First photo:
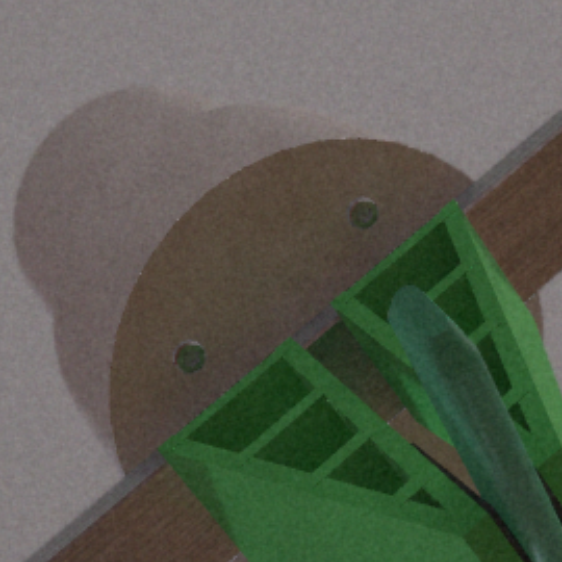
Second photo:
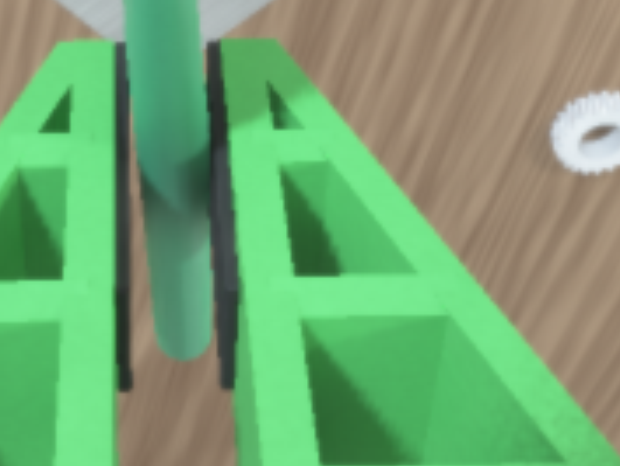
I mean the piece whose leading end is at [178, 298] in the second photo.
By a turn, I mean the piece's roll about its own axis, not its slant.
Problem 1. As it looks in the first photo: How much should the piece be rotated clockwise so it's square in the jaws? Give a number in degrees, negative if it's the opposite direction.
-4

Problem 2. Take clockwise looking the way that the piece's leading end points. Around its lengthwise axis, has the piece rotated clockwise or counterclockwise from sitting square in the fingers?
Counterclockwise

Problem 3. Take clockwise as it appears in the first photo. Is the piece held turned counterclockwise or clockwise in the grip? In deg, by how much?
Clockwise, 4 degrees
